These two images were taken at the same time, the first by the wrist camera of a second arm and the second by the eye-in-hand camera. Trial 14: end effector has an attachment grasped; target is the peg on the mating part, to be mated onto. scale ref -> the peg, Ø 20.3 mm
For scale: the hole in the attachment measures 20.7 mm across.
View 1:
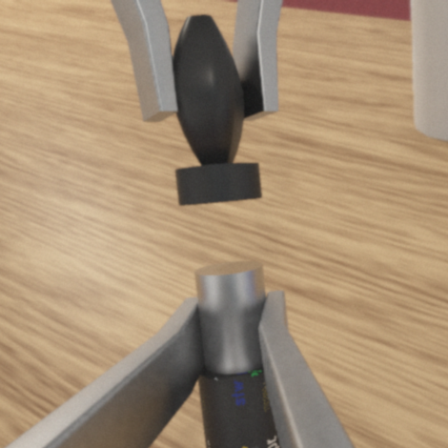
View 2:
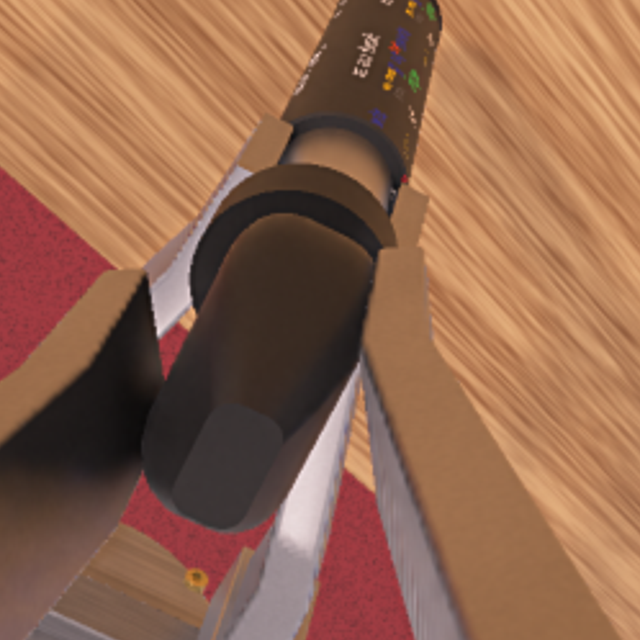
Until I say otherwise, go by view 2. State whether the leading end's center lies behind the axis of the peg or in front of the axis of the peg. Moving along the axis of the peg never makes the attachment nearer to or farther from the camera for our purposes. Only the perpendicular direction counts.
In front

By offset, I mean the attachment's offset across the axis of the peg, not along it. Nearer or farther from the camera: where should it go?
farther

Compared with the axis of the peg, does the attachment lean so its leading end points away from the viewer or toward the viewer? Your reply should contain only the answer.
Away

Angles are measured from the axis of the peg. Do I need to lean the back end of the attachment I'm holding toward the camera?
No.

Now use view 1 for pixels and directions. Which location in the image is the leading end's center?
(221, 202)

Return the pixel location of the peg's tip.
(228, 267)

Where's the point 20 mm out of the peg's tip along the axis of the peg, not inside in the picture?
(221, 201)

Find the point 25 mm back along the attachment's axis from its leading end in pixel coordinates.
(212, 120)

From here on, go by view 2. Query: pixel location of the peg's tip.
(307, 254)

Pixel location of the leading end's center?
(302, 253)

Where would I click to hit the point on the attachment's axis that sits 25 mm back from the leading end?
(274, 334)

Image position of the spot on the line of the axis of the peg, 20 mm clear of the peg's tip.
(286, 315)

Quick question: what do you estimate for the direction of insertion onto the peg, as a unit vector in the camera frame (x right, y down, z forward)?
[0.02, -0.30, 0.95]

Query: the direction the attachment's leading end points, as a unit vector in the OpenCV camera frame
[0.01, -0.26, 0.97]

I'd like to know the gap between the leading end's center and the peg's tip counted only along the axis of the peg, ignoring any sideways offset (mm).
19.3

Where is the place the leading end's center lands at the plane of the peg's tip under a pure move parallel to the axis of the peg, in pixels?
(321, 199)

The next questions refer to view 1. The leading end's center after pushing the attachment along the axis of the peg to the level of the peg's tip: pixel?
(227, 262)

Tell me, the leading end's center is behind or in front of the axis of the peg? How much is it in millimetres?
9.2 mm behind

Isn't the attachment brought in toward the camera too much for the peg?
No
